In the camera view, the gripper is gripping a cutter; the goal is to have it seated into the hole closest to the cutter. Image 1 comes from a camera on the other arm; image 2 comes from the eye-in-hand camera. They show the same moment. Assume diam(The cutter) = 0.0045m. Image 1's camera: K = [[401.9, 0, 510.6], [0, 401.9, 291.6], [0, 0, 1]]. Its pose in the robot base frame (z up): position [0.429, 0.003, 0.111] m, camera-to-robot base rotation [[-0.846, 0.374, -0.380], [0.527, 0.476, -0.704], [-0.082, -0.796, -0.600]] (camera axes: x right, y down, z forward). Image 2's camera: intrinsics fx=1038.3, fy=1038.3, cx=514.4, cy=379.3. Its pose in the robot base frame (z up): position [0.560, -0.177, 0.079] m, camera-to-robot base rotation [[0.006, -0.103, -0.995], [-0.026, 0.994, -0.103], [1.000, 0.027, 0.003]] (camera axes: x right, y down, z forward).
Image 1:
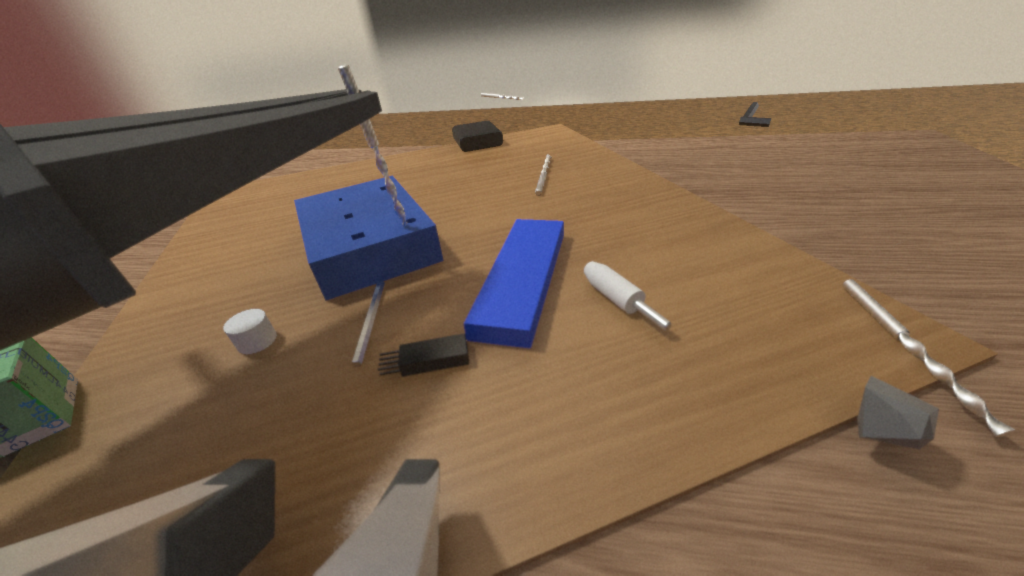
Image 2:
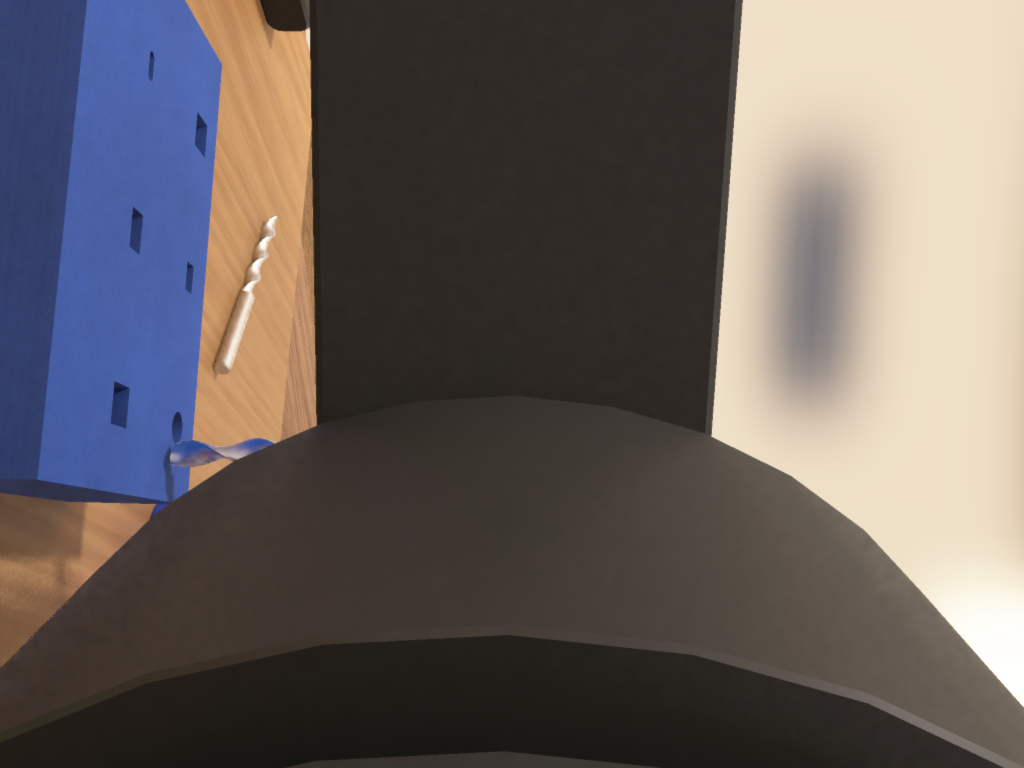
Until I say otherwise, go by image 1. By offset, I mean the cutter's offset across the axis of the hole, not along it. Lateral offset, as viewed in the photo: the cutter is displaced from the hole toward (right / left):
Left
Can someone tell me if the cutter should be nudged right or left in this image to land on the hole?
It should be nudged right.
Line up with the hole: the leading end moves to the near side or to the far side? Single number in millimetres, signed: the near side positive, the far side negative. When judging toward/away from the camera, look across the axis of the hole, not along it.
-5.6
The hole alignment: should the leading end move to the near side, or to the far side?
far side
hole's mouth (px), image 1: (410, 220)
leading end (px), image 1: (404, 224)
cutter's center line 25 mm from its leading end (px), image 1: (386, 176)
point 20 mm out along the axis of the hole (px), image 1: (401, 183)
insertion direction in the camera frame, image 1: [0.08, 0.80, 0.60]
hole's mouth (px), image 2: (177, 427)
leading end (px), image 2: (173, 454)
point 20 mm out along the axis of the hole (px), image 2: (293, 430)
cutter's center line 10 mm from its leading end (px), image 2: (231, 452)
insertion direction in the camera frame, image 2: [-1.00, -0.03, 0.00]
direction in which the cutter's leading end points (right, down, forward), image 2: [-1.00, 0.04, 0.08]
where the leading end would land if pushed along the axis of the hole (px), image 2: (166, 453)
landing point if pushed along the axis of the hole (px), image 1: (405, 226)
